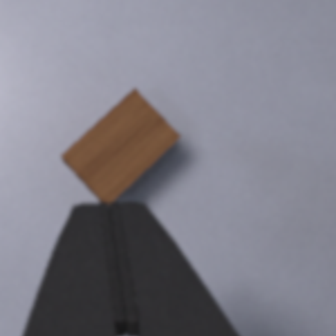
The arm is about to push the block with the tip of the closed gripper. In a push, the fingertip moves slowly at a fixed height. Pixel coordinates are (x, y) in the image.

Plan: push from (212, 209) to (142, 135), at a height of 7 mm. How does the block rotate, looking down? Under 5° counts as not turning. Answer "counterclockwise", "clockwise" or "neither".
counterclockwise
